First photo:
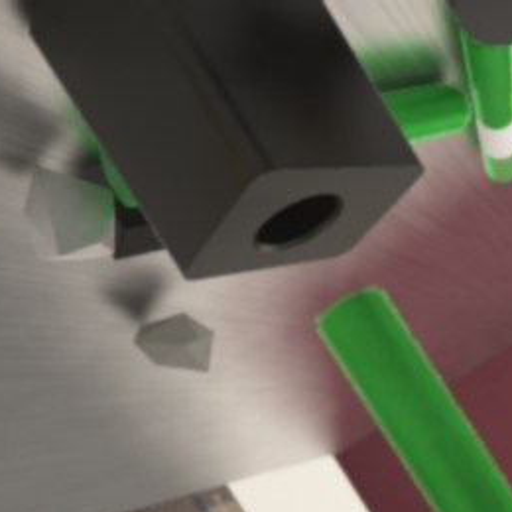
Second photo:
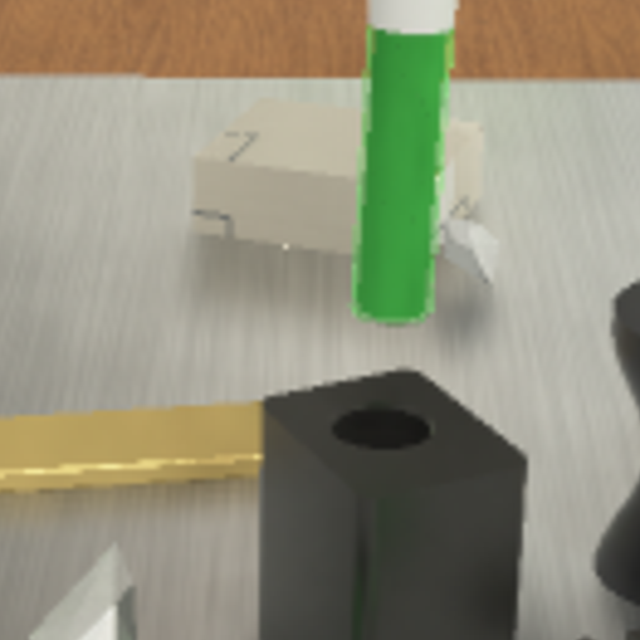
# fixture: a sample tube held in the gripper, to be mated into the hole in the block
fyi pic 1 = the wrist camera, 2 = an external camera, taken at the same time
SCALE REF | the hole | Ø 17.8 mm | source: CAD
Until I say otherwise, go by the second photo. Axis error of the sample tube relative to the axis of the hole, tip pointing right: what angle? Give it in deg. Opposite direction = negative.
-2

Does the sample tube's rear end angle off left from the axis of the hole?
no

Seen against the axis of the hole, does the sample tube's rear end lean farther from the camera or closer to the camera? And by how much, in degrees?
farther, 3 degrees

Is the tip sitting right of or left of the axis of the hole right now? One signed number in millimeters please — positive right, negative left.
0.9

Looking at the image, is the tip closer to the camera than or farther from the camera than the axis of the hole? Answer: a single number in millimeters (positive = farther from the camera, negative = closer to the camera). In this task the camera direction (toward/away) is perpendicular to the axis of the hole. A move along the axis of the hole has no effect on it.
5.5

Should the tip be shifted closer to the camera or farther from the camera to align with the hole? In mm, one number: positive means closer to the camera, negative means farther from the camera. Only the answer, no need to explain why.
5.5
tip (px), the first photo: (347,305)
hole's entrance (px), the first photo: (299,223)
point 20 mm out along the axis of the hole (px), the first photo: (354,311)
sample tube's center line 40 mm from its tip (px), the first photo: (460,480)
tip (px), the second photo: (390,313)
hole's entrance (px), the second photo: (381,424)
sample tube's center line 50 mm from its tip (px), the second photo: (409,43)
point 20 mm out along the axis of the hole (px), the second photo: (385,325)
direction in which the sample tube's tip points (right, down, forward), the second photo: [-0.03, 0.92, 0.40]
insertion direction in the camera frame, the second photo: [0.01, 0.89, 0.45]
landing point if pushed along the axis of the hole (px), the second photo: (386,411)
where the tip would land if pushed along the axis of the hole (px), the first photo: (291,214)

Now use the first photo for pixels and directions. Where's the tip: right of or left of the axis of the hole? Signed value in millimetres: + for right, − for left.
-0.5
